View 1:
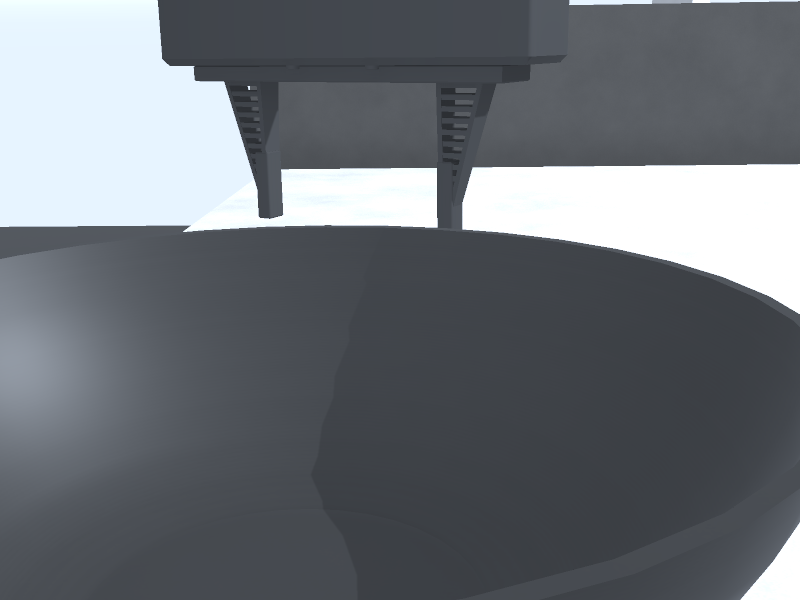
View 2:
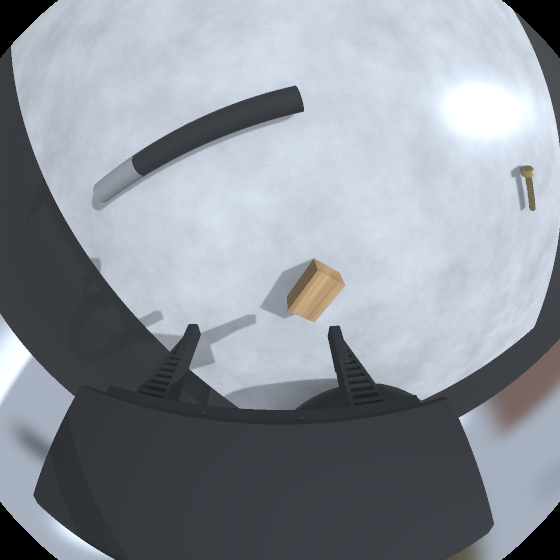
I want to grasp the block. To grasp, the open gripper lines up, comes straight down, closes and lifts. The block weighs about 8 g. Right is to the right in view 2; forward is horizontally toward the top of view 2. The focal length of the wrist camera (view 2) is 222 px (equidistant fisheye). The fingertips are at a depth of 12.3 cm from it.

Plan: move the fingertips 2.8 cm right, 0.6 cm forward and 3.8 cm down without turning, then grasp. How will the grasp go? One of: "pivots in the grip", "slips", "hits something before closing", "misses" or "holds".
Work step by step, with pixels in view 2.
Open fingertips: (252, 287) and (358, 287)
Their height above the table: 0.5 cm
Way in: clear.
The fingers overlap it by 1.2 cm from their tips.
Width at the pads: 2.7 cm
Once gripped, the pads press on it about 10° from head-on.
Weight: about 8 g
Center of mass: (314, 291), 0.1 cm horizontally from the middle of where it's gripped
The pads can hold that.
Answer: holds
